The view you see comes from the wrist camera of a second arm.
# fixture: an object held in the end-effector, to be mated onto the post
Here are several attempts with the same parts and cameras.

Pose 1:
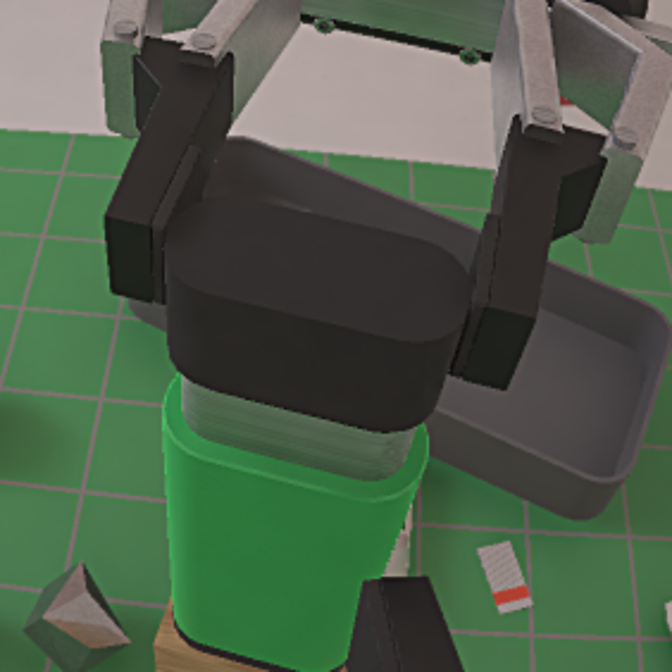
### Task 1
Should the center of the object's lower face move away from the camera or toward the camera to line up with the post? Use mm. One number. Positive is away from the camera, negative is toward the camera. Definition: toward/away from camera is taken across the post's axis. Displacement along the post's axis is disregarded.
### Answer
0.8
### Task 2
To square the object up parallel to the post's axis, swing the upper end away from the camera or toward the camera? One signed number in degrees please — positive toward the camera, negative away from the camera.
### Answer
0
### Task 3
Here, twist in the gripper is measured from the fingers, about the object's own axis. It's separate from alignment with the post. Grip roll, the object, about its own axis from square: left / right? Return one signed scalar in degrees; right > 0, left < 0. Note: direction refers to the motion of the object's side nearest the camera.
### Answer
0
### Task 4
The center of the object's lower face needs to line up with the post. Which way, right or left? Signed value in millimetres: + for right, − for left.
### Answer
0.2
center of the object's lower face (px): (304, 361)
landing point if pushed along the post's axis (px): (302, 376)
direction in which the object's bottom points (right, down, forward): [0.01, 0.63, 0.78]

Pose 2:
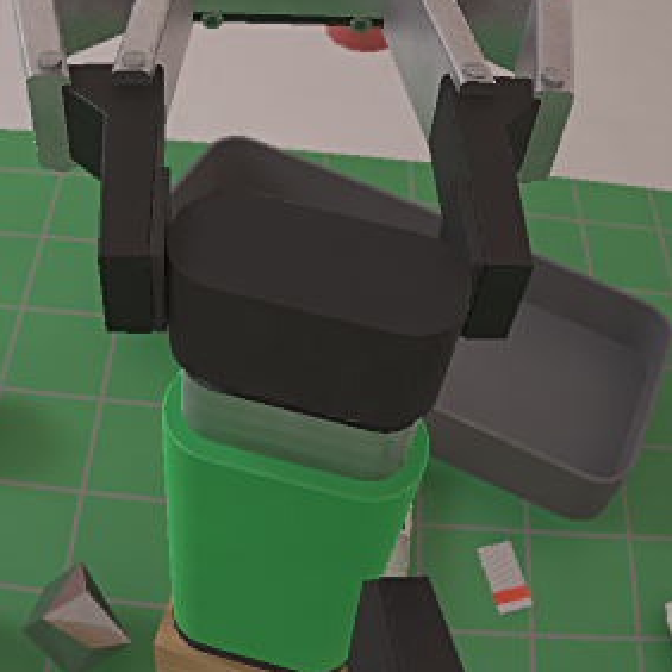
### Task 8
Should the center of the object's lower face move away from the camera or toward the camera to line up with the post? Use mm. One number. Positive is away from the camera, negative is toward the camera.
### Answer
-0.4
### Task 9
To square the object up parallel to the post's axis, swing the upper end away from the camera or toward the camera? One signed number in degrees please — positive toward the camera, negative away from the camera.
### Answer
0
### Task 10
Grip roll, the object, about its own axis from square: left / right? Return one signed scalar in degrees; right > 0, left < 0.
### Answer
-16
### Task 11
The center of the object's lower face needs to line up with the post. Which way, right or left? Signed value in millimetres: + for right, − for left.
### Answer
0.1
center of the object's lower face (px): (305, 356)
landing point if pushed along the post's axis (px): (303, 370)
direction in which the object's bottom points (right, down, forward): [0.01, 0.63, 0.78]

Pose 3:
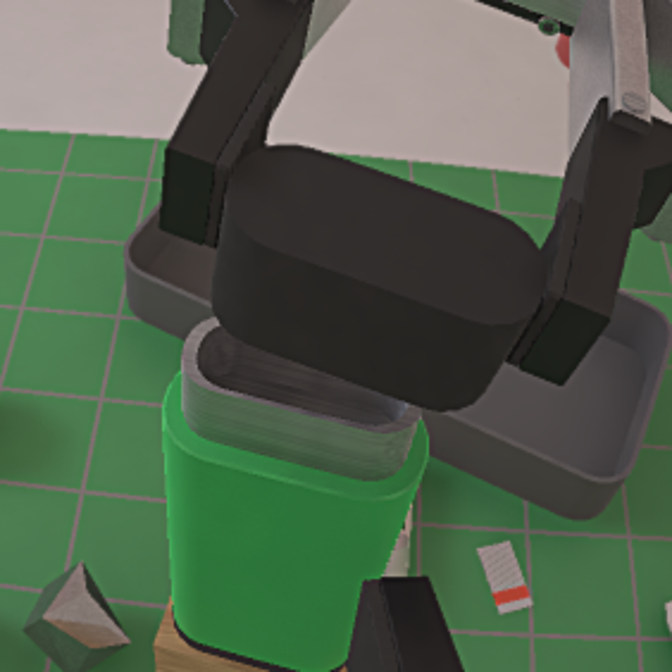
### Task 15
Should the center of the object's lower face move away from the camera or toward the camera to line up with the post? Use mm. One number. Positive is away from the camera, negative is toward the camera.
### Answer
0.9
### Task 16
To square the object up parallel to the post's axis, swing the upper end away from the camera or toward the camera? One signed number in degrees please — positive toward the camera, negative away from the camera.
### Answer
-3
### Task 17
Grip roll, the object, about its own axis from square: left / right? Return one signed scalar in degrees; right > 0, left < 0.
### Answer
2
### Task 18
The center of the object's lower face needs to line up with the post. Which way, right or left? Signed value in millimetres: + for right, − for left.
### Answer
-6.8
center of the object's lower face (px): (353, 326)
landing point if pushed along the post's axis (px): (341, 383)
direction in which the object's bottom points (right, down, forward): [-0.07, 0.56, 0.82]

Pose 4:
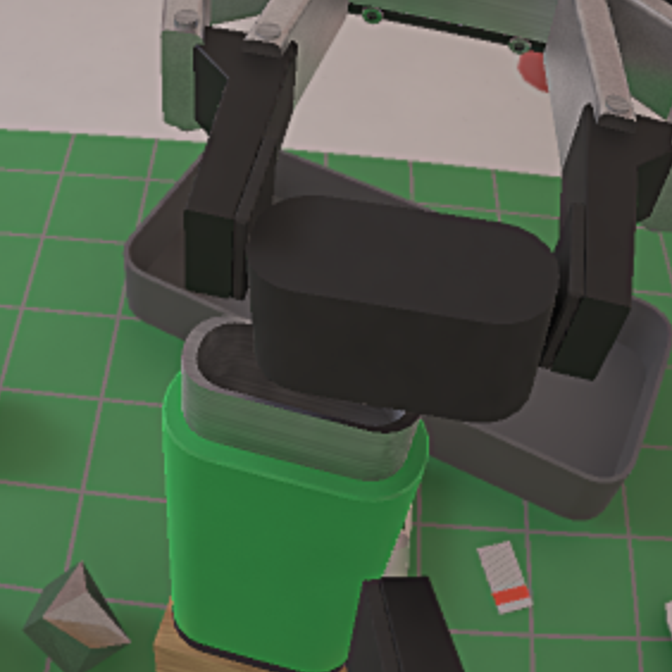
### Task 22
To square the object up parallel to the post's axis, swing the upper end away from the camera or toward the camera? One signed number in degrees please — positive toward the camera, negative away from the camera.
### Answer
1
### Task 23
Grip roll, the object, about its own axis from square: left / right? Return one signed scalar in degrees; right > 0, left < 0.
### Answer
-1
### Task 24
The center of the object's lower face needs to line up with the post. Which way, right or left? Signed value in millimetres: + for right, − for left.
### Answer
-14.5
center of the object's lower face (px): (394, 358)
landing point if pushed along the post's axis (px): (386, 386)
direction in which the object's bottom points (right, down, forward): [0.11, 0.65, 0.75]

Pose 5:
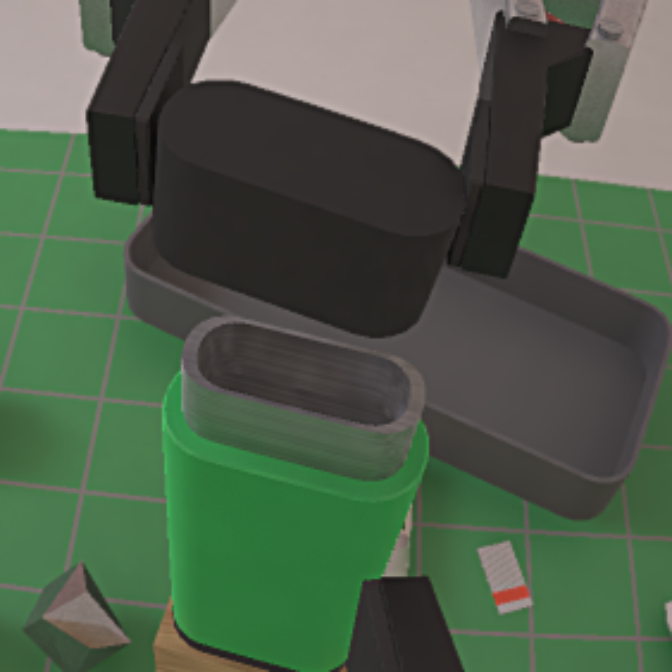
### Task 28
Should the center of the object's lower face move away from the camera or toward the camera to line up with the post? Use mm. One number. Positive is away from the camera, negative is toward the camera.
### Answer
-9.3
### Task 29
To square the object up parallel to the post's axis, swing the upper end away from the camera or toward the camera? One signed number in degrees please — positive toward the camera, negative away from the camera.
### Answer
-1
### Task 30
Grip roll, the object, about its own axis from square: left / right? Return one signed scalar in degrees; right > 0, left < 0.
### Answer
-7
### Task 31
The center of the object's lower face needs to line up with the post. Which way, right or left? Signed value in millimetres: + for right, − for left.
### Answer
4.7
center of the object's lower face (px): (289, 259)
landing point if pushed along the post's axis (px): (282, 327)
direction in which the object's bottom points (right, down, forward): [-0.07, 0.60, 0.80]

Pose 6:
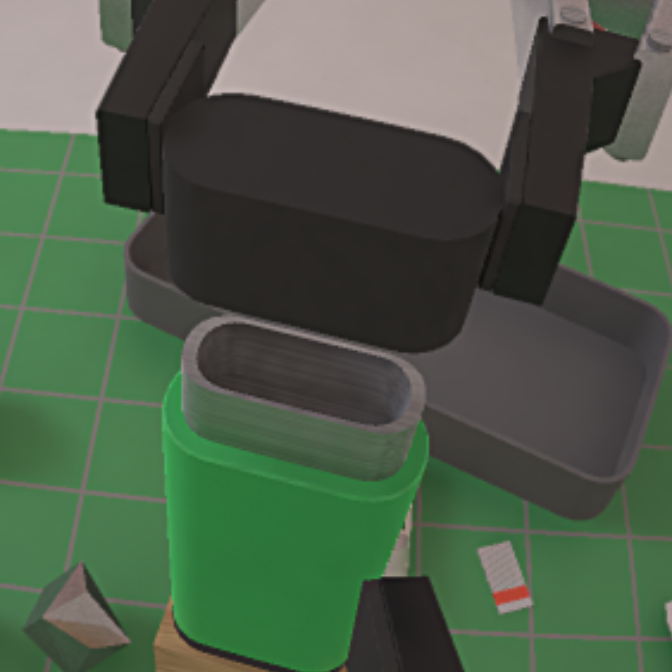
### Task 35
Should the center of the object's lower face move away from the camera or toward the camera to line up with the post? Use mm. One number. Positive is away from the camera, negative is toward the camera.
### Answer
0.0
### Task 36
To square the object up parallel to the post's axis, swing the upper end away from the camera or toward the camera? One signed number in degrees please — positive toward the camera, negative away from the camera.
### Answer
0
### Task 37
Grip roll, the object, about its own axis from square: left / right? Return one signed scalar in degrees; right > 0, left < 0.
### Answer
0
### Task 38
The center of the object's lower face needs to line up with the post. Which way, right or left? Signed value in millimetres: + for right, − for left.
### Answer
0.0
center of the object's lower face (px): (317, 278)
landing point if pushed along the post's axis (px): (303, 372)
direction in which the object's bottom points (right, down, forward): [0.01, 0.62, 0.78]
